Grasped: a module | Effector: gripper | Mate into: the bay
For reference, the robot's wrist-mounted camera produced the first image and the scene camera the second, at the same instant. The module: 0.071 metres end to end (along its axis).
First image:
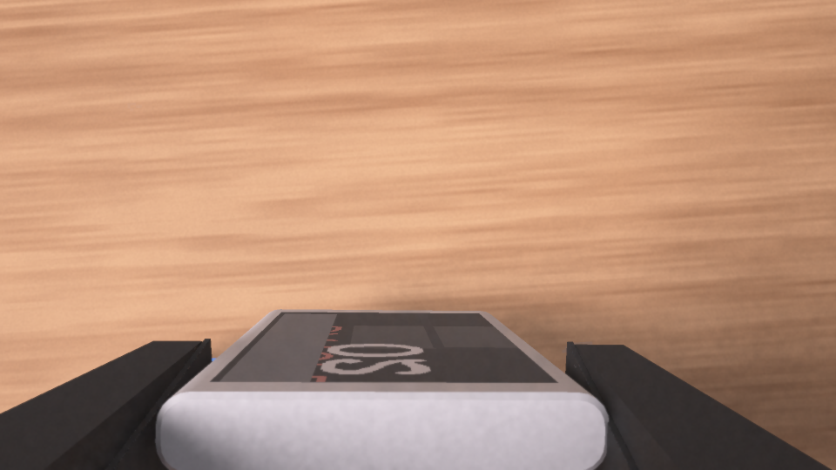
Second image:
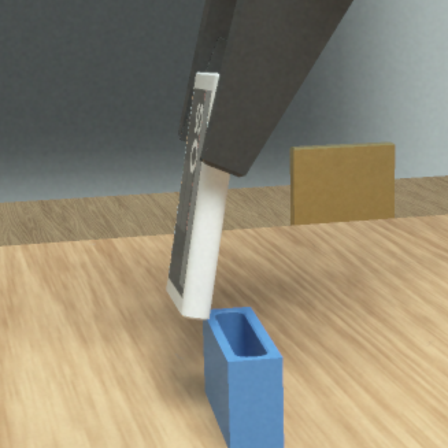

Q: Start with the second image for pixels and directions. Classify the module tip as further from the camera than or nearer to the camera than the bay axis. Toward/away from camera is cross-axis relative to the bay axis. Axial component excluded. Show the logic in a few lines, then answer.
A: Tip at [186, 304], bay at [239, 332]
Gap along the axis ≈ 3.6 mm
Pushed straight in, it lands at [186, 316]
Its miss has a component of 17.8 px further from the camera
Scale that way ≈ 0.96 px/mm
Offset = 17.8 / 0.96 = 18.5 mm
So: further

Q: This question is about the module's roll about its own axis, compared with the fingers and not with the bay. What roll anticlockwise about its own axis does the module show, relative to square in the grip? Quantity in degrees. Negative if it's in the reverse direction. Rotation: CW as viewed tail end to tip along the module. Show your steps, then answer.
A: Across its tip, its midline runs from [174, 303] to [197, 306]
Square in the fingers, that would run from [174, 303] to [197, 306]
So it's rolled about 0°
So: 0

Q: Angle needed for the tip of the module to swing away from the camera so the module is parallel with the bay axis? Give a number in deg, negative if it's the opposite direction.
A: 6

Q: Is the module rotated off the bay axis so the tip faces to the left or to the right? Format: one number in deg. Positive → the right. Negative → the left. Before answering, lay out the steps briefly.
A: Tip at [186, 304]
50 mm back along its center line: [209, 143]
If it were straight, that would be at [180, 143]
The difference has a component of 28.7 px to the right
At about 3.36 px/mm, that's 28.7 / 3.36 = 8.5 mm
Its tail end leans asin(8.5 / 50) = 10° that way, so its tip points to the left
So: -10

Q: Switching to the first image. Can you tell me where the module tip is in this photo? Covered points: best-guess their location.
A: [380, 331]

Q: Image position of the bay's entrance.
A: [276, 398]

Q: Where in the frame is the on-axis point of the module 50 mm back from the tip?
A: [384, 389]

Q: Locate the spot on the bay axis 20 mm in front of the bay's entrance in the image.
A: [252, 404]

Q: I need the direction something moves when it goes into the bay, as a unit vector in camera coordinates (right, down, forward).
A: [0.02, 0.17, 0.99]

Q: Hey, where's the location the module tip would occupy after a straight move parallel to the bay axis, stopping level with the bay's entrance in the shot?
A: [381, 332]

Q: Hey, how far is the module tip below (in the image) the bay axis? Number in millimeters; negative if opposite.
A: -12.9

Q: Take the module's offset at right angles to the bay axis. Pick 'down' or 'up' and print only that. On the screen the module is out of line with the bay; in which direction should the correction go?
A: down
